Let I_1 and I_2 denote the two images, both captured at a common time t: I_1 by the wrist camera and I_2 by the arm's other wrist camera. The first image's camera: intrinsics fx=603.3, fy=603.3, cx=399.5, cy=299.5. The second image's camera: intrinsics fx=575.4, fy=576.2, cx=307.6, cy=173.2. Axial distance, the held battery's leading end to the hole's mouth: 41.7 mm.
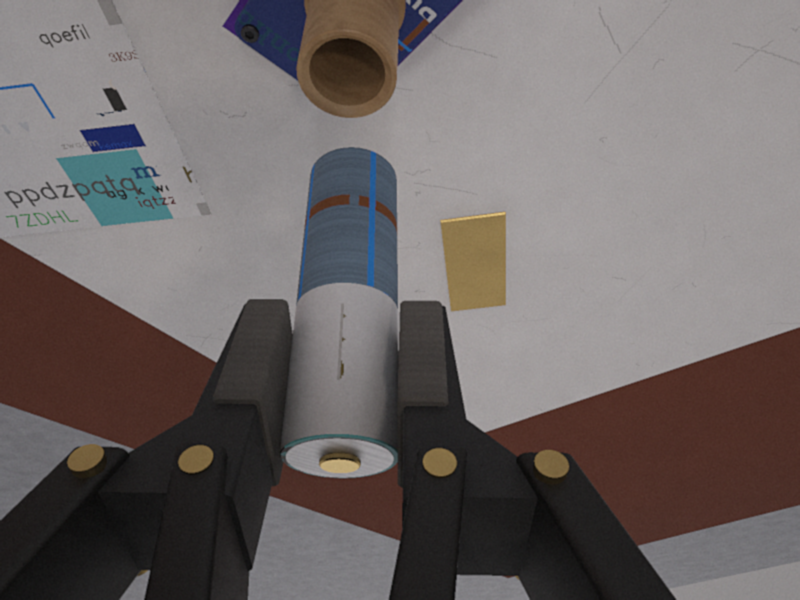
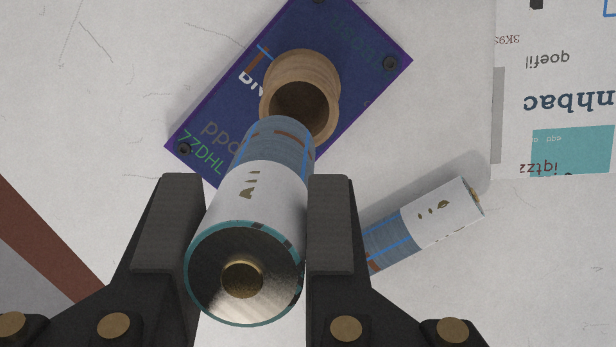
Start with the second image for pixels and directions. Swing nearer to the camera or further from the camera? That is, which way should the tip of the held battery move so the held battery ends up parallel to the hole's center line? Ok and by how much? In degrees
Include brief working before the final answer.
Tip at [278, 150]
50 mm back along its center line: [257, 226]
If it were straight, that would be at [263, 229]
The difference has a component of 2.1 px nearer to the camera
At about 4.42 px/mm, that's 2.1 / 4.42 = 0.5 mm
Its rear end leans asin(0.5 / 50) = 1° that way, so its tip points further from the camera
Answer: nearer, 1°
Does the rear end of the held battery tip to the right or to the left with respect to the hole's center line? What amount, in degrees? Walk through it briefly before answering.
Tip at [278, 150]
50 mm back along its center line: [257, 226]
If it were straight, that would be at [263, 229]
The difference has a component of 6.6 px to the left
At about 4.93 px/mm, that's 6.6 / 4.93 = 1.3 mm
Its rear end leans asin(1.3 / 50) = 1° that way, so its tip points to the right
Answer: left, 1°
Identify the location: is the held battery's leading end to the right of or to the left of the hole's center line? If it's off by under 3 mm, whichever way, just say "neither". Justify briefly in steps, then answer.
Tip at [278, 150], hole at [298, 112]
Gap along the axis ≈ 41.7 mm
Pushed straight in, it lands at [286, 112]
Its miss has a component of 12.5 px to the left
Scale that way ≈ 2.84 px/mm
Offset = 12.5 / 2.84 = 4.4 mm
Answer: left
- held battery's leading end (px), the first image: [353, 179]
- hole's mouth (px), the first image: [346, 77]
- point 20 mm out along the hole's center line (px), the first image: [341, 122]
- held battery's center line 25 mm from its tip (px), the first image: [349, 260]
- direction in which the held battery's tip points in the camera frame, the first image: [-0.01, -0.82, 0.58]
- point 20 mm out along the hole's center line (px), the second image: [296, 129]
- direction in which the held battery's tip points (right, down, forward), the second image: [0.04, -0.34, 0.94]
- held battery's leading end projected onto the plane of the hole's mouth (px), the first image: [362, 77]
